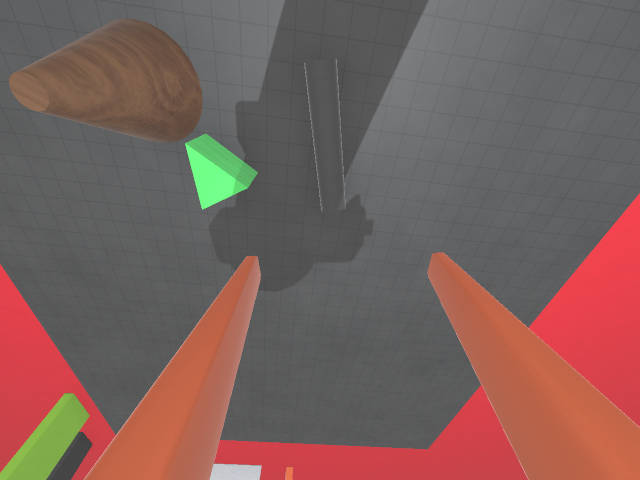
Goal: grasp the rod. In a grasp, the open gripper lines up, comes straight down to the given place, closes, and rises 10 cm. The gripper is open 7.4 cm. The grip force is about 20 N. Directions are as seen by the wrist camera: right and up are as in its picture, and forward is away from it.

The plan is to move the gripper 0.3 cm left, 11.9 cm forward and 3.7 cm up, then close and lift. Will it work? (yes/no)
yes

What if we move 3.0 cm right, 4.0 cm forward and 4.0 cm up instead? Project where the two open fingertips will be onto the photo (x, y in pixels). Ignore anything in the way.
(326, 192) and (452, 189)

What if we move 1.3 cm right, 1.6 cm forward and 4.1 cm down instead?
(293, 344) and (441, 342)
